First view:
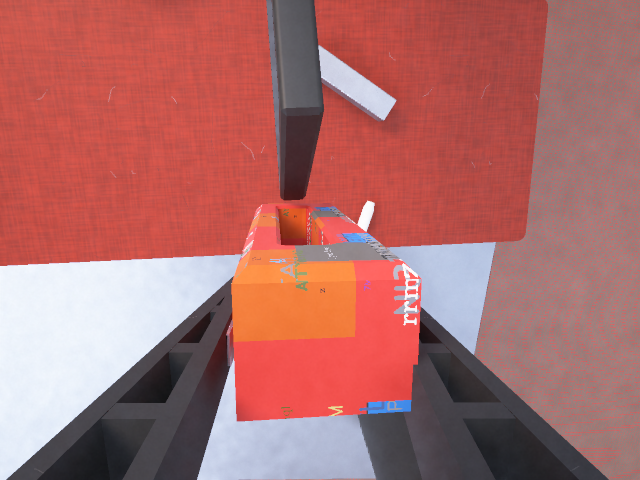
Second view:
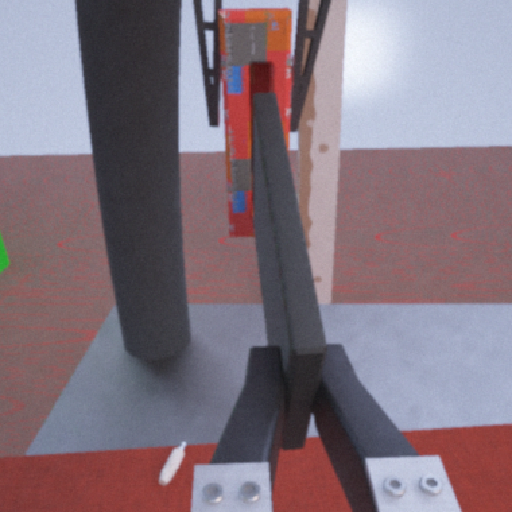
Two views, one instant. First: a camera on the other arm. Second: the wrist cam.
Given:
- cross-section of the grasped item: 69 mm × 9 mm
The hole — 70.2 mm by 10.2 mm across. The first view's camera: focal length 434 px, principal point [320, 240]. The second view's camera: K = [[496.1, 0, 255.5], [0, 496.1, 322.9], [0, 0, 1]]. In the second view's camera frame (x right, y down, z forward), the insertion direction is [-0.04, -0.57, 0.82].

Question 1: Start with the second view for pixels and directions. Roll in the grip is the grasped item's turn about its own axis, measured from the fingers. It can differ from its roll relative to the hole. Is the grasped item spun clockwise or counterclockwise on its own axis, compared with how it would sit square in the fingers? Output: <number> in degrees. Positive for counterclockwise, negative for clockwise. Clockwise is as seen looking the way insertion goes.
-1

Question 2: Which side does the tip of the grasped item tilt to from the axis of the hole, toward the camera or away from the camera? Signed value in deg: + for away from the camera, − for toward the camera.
-20

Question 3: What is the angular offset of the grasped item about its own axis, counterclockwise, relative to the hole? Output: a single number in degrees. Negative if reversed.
0

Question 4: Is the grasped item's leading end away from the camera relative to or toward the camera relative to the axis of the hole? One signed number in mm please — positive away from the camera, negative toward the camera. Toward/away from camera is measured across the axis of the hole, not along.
3.7

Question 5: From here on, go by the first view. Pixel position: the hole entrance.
[297, 219]

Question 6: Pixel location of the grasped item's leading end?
[296, 169]

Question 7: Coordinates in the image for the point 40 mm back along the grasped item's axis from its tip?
[286, 38]

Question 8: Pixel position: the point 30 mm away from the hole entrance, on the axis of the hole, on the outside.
[296, 106]

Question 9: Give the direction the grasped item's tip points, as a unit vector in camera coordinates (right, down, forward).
[0.08, 0.98, -0.16]

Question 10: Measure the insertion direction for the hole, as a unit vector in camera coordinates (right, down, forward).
[0.00, 0.98, 0.18]

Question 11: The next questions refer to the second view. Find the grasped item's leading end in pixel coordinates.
[263, 165]

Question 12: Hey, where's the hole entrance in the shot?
[261, 148]

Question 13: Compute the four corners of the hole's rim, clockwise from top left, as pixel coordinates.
[248, 63], [272, 62], [272, 219], [251, 219]

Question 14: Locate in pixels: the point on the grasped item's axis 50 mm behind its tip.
[275, 247]

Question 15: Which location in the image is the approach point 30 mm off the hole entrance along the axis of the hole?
[264, 168]

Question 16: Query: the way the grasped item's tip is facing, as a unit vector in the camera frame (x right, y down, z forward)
[-0.09, -0.82, 0.57]

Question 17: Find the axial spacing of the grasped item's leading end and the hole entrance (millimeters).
13.6 mm

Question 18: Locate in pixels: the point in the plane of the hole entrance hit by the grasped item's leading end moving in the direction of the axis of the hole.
[261, 156]

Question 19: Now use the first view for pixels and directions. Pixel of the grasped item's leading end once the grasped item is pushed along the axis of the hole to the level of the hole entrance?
[297, 217]

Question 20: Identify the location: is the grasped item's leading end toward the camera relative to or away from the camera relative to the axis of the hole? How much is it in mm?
away, 3.8 mm

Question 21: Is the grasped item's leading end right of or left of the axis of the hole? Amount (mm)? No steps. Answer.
left, 0.2 mm
